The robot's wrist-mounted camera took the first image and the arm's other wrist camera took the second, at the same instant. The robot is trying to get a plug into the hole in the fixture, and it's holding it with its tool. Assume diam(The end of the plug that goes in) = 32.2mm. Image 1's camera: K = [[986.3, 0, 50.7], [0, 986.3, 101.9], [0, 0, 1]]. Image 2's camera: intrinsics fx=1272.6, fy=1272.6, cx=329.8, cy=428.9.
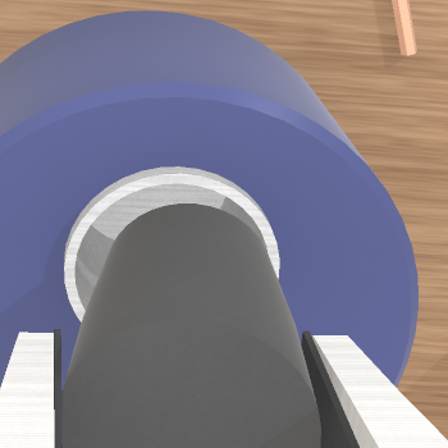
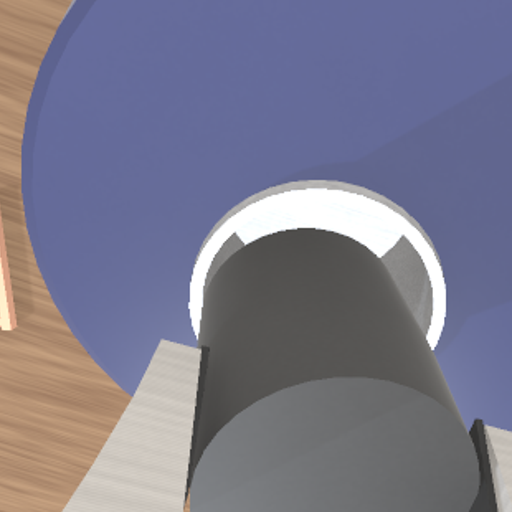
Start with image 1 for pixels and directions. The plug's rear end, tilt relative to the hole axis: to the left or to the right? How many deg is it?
7° left
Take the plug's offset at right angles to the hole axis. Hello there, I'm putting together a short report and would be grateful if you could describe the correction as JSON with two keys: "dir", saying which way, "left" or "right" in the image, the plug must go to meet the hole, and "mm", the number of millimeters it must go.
{"dir": "left", "mm": 2.4}
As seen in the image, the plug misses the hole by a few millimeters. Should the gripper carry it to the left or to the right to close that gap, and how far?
To the left, 2.4 mm
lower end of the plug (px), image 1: (188, 278)
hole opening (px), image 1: (171, 271)
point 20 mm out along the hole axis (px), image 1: (186, 338)
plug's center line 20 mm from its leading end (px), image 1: (187, 347)
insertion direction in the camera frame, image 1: [0.00, -0.34, 0.94]
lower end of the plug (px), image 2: (300, 316)
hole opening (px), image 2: (317, 307)
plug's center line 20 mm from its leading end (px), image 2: (317, 399)
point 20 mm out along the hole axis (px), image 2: (316, 385)
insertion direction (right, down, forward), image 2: [0.00, -0.58, 0.81]
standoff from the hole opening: 0.0030 m
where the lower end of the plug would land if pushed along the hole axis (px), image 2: (301, 305)
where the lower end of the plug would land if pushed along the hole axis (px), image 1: (185, 269)
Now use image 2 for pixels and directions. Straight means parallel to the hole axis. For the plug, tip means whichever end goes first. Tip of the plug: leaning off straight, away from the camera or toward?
Toward
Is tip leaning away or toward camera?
toward
